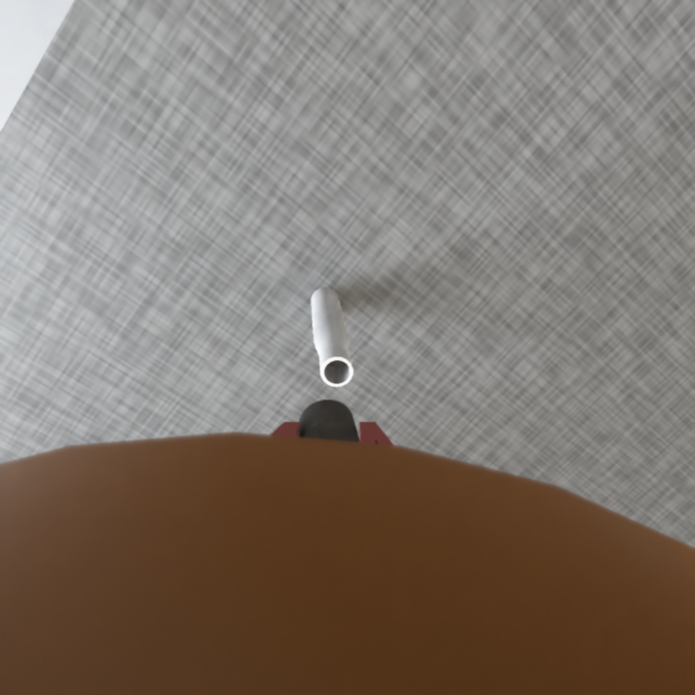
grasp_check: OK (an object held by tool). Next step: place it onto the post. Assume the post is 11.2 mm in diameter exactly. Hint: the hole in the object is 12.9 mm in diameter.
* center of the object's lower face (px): (326, 423)
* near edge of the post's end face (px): (335, 357)
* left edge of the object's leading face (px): (298, 428)
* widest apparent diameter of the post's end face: 32 px
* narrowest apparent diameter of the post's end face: 29 px
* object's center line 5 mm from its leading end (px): (327, 432)
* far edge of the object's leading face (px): (329, 446)
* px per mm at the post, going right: 2.9
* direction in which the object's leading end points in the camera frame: [-0.13, -0.36, 0.92]
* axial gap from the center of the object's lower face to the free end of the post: 30 mm
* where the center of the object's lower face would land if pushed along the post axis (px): (322, 379)
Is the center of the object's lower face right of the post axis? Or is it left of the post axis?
left
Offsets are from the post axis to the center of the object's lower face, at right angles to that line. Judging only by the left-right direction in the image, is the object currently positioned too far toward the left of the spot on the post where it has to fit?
Yes
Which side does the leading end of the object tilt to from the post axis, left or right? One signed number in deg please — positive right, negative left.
-2
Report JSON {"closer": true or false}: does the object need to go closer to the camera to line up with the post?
{"closer": true}
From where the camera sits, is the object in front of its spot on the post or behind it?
behind
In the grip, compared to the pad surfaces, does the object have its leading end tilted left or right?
left
